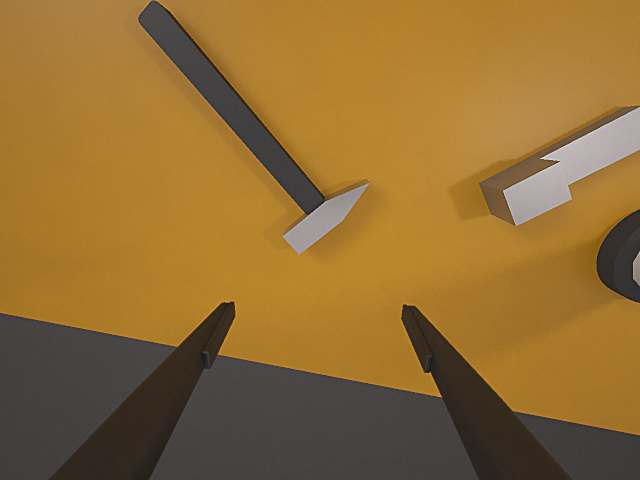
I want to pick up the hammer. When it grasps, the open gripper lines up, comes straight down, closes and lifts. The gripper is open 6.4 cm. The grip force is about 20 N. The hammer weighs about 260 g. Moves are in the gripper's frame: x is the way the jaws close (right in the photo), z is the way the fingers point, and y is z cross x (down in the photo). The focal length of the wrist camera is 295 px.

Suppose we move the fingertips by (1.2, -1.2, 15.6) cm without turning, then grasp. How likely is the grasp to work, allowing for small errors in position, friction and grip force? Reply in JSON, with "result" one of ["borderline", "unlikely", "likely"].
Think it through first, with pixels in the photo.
Open fingertips: (297, 196) and (370, 197)
Their height above the table: -0.2 cm
Way in: a finger hits the hammer at (294, 197).
Answer: {"result": "unlikely"}

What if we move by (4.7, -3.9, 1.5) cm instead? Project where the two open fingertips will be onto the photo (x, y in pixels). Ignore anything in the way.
(359, 201) and (524, 204)

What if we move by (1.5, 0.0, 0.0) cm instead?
(273, 309) and (440, 312)

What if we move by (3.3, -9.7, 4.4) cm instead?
(325, 47) and (480, 50)

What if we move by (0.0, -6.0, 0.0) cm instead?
(220, 143) and (422, 147)

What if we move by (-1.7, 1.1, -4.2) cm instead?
(131, 434) and (375, 438)

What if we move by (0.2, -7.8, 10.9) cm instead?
(276, 108) and (375, 110)

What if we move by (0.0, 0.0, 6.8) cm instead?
(266, 245) and (372, 247)

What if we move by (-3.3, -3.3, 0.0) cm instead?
(132, 223) and (317, 226)
